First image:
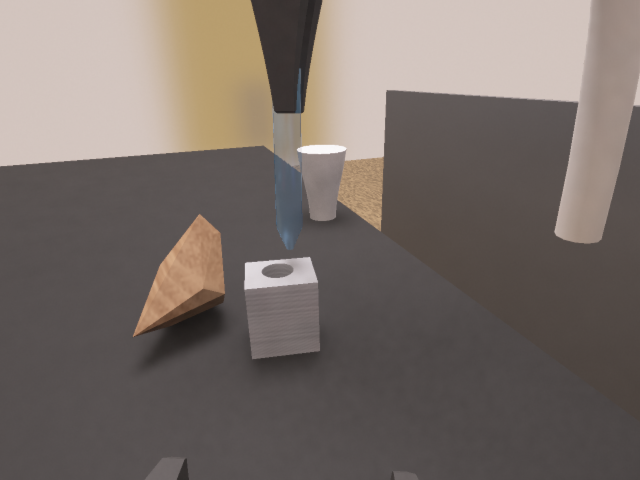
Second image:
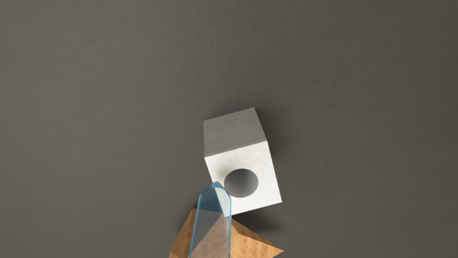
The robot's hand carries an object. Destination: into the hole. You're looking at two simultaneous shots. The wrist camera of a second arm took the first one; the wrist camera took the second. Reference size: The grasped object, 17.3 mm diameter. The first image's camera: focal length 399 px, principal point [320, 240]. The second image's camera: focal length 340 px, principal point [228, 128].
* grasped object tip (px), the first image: [289, 248]
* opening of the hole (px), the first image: [277, 270]
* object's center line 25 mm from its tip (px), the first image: [289, 212]
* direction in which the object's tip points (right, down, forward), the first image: [0.00, 0.95, 0.30]
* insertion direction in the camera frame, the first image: [0.02, 0.92, 0.39]
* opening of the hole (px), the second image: [241, 183]
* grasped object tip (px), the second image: [216, 184]
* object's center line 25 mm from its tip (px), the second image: [214, 212]
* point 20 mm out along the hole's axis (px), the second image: [245, 204]
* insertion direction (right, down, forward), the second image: [-0.08, -0.42, 0.90]
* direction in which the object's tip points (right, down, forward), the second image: [0.02, -0.41, 0.91]
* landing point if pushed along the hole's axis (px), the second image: [216, 175]
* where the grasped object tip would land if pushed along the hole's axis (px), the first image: [290, 260]
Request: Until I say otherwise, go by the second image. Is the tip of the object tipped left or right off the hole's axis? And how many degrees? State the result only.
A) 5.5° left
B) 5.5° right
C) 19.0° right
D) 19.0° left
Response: B
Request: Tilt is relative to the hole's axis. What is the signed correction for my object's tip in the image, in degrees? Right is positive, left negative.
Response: -5.5°
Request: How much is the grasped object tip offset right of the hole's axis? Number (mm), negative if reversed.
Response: -14.1
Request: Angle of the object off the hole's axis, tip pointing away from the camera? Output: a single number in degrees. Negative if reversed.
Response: +1.4
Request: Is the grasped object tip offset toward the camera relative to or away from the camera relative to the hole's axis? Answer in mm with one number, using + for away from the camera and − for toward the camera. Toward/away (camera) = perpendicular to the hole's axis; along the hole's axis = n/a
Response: -7.7
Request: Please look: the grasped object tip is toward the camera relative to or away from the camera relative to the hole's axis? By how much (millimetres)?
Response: 7.7 mm toward
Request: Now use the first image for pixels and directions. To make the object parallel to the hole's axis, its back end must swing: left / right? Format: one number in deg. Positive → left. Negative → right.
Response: +1.9
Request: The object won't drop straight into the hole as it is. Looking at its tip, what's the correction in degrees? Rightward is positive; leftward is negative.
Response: +1.9°
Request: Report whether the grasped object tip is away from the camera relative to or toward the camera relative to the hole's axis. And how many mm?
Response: 13.2 mm away
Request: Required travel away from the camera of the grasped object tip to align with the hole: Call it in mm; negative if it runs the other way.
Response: -13.2
